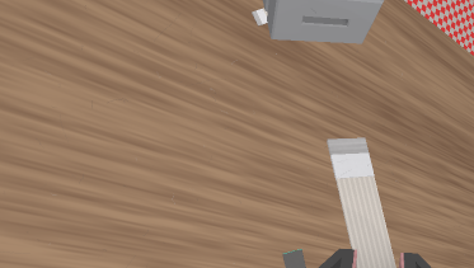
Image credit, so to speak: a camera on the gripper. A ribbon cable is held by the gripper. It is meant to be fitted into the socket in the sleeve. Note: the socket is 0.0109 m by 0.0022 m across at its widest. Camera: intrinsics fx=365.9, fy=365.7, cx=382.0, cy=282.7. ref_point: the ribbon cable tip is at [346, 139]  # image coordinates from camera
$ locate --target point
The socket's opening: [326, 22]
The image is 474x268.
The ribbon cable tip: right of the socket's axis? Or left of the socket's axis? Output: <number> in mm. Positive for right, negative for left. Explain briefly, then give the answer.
Leading end at [346, 139], socket at [326, 22]
Gap along the axis ≈ 26.4 mm
Pushed straight in, it lands at [324, 29]
Its miss has a component of 3.7 px left
Scale that way ≈ 4.22 px/mm
Offset = 3.7 / 4.22 = 0.9 mm
So: -0.9
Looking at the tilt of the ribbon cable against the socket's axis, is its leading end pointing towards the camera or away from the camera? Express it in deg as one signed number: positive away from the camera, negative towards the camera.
9
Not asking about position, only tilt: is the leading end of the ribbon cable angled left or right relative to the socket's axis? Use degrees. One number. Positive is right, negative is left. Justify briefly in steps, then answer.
Leading end at [346, 139]
30 mm back along its center line: [374, 257]
If it were straight, that would be at [370, 260]
The difference has a component of 3.7 px right
At about 4.15 px/mm, that's 3.7 / 4.15 = 0.9 mm
Its tail end leans asin(0.9 / 30) = 2° that way, so its leading end points left
So: -2
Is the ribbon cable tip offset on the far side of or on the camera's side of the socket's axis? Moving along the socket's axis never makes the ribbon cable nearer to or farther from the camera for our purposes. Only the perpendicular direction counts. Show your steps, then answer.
Leading end at [346, 139], socket at [326, 22]
Gap along the axis ≈ 26.4 mm
Pushed straight in, it lands at [324, 29]
Its miss has a component of 7.3 px away from the camera
Scale that way ≈ 2.84 px/mm
Offset = 7.3 / 2.84 = 2.6 mm
So: far side
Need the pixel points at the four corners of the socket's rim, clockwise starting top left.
[304, 17], [349, 20], [346, 26], [302, 23]
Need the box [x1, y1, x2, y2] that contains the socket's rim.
[302, 17, 349, 26]
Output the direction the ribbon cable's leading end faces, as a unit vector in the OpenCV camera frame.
[-0.23, -0.97, 0.11]
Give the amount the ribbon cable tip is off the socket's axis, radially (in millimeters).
2.7
